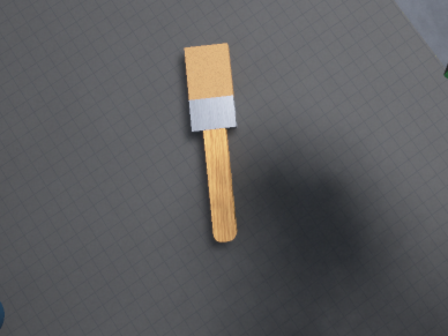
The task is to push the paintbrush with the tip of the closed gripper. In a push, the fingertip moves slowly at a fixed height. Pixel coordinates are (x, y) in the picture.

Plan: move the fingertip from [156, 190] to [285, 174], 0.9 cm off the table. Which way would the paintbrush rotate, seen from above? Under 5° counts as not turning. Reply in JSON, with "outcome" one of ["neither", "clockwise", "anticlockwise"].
{"outcome": "anticlockwise"}
